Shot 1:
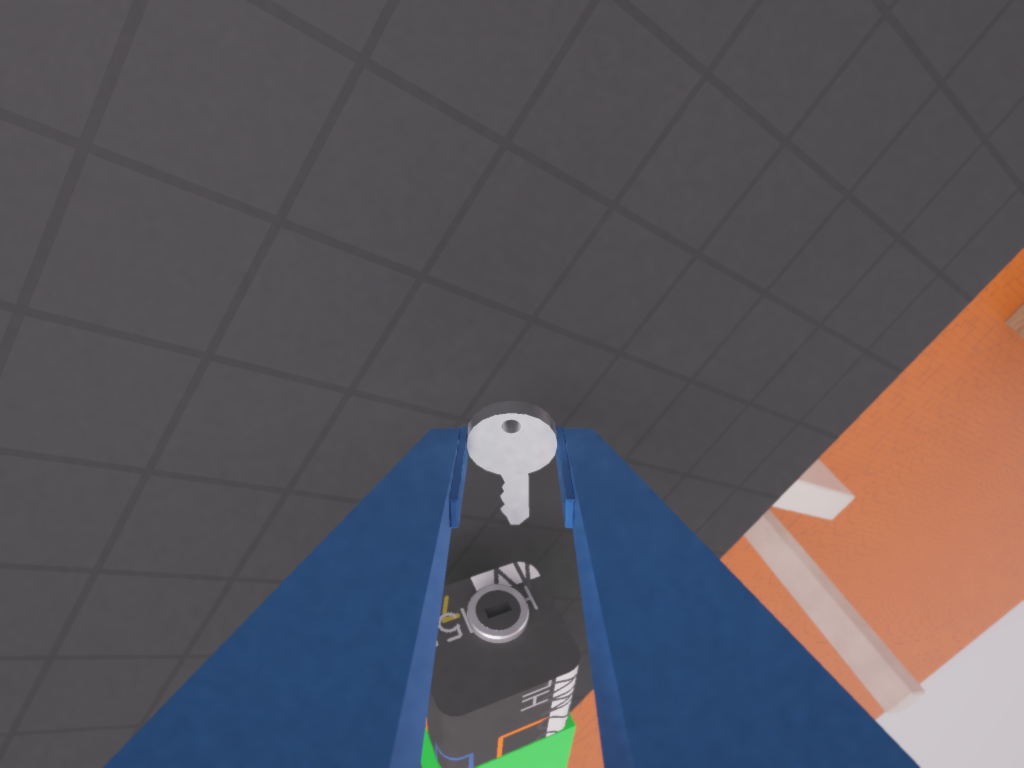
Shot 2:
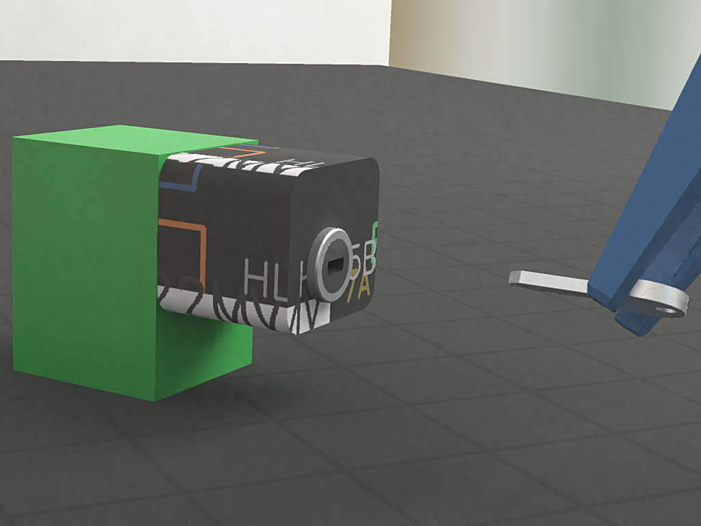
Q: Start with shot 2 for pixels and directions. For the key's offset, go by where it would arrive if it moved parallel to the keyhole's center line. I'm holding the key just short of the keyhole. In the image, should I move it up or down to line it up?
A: down
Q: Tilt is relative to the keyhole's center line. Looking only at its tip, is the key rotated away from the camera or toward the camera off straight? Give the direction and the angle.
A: Toward the camera, 4.3°
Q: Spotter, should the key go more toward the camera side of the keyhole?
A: No
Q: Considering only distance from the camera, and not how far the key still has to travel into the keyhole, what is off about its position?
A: It is too close to the camera
